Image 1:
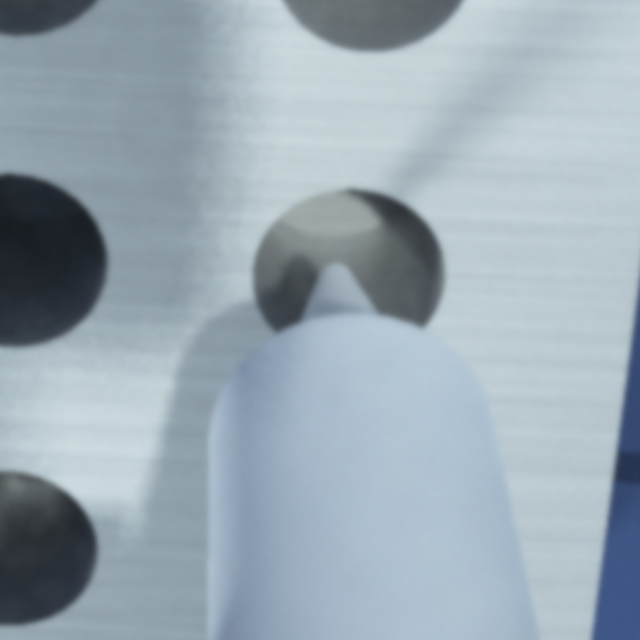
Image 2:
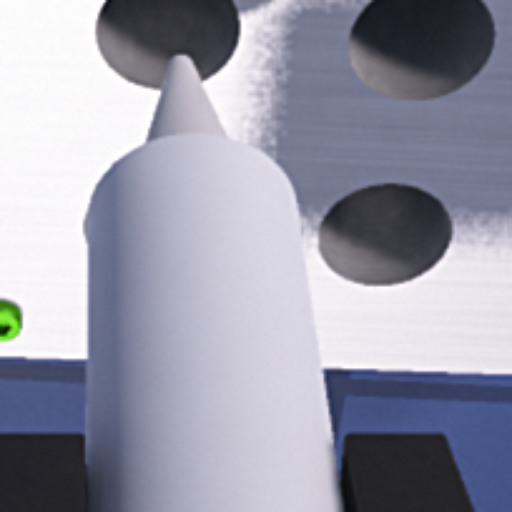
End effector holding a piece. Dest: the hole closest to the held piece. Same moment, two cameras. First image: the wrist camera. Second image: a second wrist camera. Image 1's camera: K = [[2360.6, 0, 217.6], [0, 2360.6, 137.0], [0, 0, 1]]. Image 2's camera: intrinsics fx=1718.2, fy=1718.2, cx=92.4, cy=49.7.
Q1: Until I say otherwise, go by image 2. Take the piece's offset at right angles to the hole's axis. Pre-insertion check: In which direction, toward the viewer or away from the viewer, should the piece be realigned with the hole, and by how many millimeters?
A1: Toward the viewer, 1.6 mm
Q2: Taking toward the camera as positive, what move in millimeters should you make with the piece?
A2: 1.6 mm
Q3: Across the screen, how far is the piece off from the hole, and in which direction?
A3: 1.0 mm to the right
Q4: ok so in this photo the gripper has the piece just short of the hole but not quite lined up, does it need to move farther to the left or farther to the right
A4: farther to the left
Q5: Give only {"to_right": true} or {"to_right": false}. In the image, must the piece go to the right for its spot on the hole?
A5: {"to_right": false}
